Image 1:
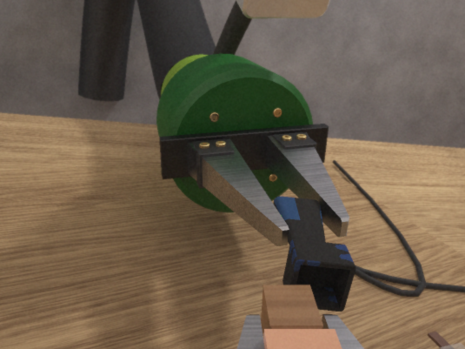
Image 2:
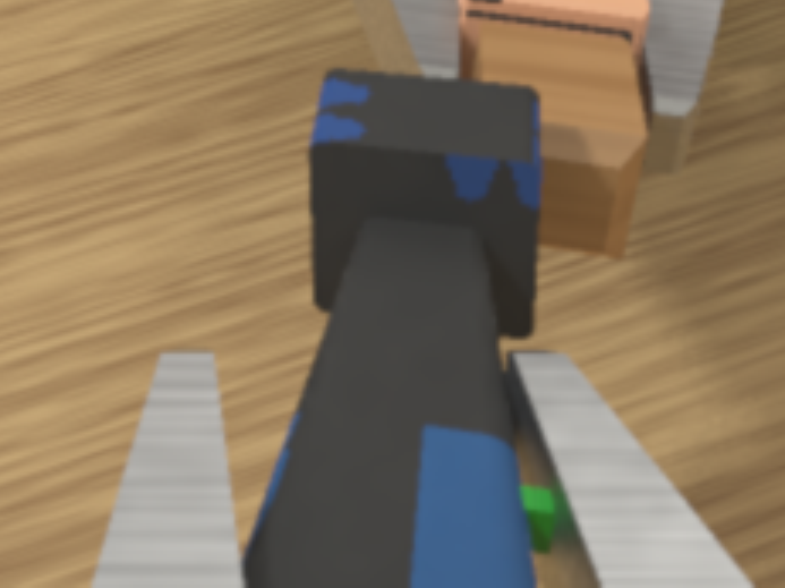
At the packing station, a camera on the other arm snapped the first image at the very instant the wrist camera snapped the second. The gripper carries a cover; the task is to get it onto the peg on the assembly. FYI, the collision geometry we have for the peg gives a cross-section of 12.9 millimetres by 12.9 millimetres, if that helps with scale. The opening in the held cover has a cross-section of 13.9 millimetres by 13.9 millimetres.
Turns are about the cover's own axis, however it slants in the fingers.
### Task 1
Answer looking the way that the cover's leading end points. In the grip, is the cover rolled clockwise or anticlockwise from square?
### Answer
anticlockwise

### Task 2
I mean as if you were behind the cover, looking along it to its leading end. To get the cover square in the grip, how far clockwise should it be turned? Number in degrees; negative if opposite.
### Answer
+6
